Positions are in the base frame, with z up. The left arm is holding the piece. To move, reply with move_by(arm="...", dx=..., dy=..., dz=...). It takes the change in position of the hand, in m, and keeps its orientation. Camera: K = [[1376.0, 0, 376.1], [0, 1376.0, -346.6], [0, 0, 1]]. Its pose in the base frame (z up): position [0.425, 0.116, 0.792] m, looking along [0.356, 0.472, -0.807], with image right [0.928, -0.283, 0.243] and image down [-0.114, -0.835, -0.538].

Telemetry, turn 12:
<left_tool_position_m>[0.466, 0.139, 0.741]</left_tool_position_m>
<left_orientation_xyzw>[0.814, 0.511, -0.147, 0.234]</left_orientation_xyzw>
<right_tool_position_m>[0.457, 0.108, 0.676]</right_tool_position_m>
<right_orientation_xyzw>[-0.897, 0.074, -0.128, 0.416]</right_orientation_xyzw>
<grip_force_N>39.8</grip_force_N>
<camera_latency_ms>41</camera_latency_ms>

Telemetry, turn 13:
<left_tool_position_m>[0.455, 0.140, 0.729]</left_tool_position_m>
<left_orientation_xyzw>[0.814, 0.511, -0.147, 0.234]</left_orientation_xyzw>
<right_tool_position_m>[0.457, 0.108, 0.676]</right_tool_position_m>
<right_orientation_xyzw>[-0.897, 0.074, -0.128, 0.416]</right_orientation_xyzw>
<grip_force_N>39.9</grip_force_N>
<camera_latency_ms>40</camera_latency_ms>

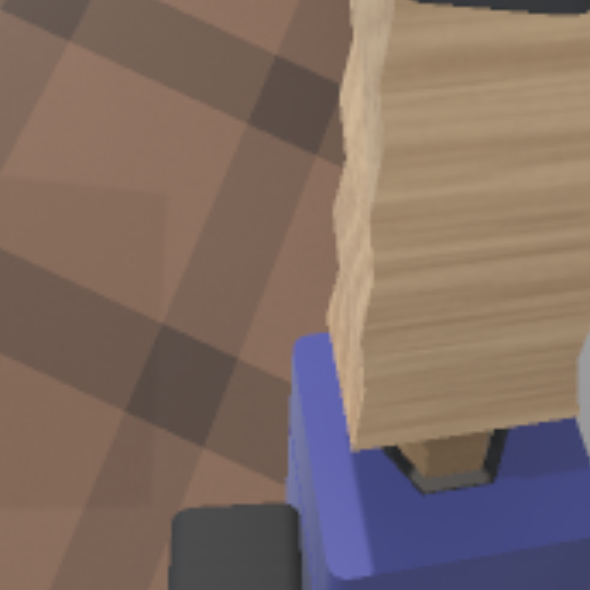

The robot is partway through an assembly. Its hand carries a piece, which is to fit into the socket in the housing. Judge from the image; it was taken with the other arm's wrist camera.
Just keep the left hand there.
move_by(arm="left", dx=0.000, dy=0.000, dz=0.000)

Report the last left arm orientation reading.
[0.814, 0.511, -0.147, 0.234]
